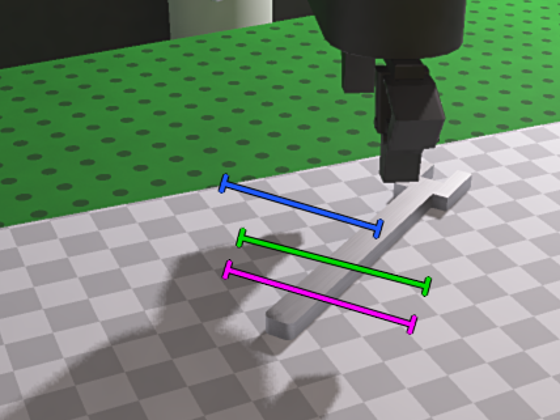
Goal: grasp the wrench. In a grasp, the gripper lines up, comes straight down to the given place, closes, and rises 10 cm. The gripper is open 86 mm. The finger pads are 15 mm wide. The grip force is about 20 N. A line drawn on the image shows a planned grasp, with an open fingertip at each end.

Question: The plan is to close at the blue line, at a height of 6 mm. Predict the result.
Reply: A finger hits the wrench on the way in.
